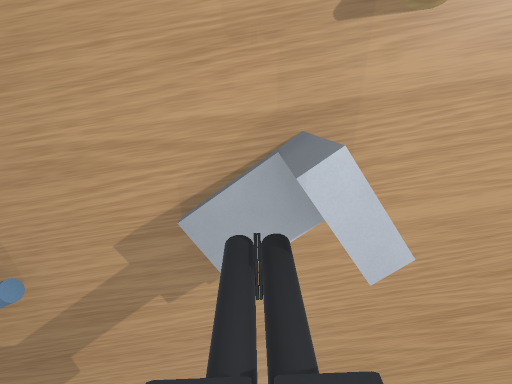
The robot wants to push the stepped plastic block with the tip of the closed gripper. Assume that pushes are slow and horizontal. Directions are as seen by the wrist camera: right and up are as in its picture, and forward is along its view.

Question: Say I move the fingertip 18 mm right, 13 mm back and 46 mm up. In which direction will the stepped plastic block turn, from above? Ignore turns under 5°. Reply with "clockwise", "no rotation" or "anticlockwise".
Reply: clockwise

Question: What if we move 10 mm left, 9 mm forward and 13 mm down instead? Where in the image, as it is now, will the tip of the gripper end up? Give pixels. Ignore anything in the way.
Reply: (237, 271)

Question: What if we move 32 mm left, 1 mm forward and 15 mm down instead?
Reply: (188, 281)
